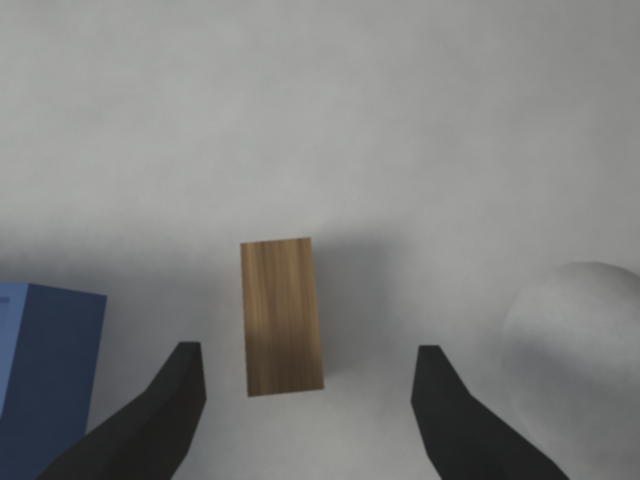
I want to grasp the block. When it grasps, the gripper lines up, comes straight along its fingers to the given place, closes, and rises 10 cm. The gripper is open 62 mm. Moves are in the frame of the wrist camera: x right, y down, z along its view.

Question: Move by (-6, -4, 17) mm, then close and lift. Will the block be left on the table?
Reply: No

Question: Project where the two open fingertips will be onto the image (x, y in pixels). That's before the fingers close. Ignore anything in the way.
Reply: (201, 342) and (383, 345)
